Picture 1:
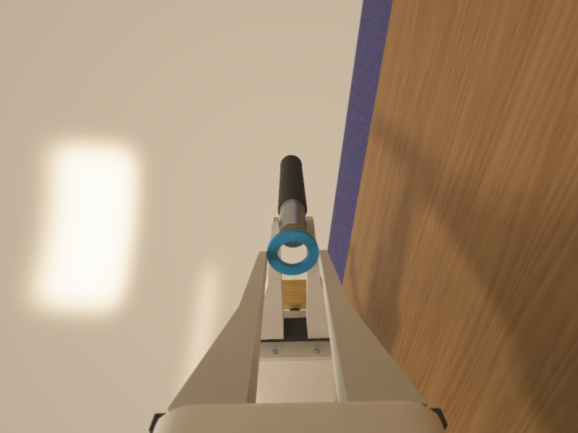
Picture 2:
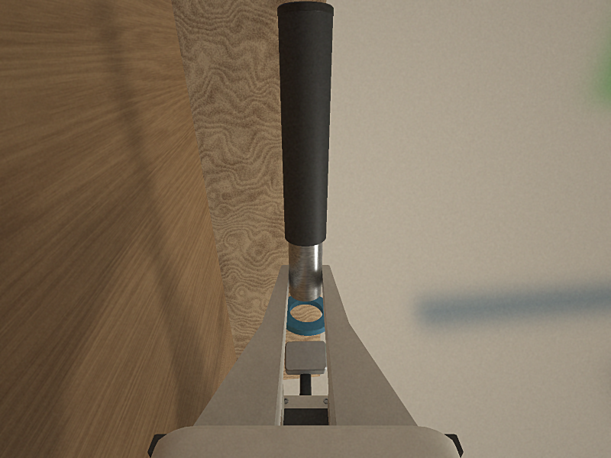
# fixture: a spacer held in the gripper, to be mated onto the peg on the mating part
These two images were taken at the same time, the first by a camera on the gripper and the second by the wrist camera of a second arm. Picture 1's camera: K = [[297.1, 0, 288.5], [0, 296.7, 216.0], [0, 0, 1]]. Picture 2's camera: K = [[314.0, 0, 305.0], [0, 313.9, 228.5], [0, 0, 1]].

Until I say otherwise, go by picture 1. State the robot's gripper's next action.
Tilt the spacer's back end 3° left, pivoting on its leading end. Move the spacer 0.6 mm right and 5.7 mm to the near side. Then push it straight on.
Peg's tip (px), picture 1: (293, 235)
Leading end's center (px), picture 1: (292, 251)
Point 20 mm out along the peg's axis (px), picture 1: (293, 252)
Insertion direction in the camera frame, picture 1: [0.00, -0.48, 0.88]
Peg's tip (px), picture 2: (305, 291)
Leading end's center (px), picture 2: (306, 310)
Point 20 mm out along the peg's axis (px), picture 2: (305, 316)
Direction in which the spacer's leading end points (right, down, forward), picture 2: [0.05, -0.89, -0.44]
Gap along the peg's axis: 10.3 mm
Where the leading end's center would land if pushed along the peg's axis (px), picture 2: (306, 296)
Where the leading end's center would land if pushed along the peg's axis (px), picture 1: (292, 242)
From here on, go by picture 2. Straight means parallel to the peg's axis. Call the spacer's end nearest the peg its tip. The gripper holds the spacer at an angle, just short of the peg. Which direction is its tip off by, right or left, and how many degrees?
Right, 3 degrees
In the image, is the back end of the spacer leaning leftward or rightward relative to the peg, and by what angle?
Leftward, 3°
